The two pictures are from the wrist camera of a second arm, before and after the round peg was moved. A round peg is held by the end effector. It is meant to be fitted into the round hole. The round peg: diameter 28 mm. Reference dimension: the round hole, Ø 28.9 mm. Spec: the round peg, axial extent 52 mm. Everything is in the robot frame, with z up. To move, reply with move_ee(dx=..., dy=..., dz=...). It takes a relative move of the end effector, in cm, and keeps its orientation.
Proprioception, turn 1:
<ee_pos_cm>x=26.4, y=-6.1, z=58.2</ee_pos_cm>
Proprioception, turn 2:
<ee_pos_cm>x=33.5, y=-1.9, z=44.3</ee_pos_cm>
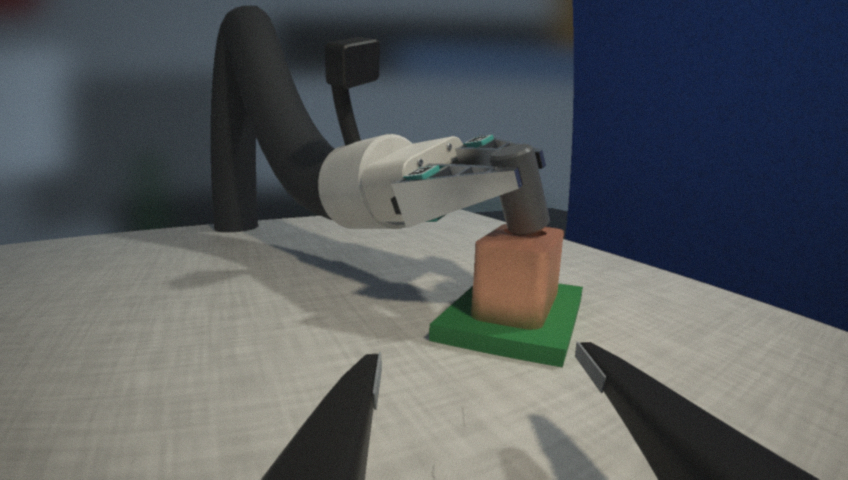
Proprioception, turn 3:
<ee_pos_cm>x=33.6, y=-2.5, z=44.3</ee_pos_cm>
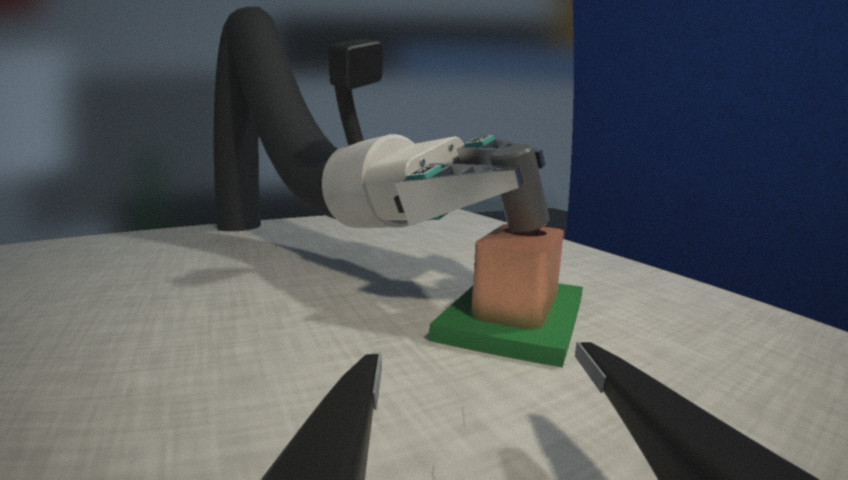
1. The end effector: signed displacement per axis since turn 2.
x=0.1, y=-0.6, z=0.0
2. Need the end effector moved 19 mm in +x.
move_ee(dx=1.9, dy=0.0, dz=0.0)
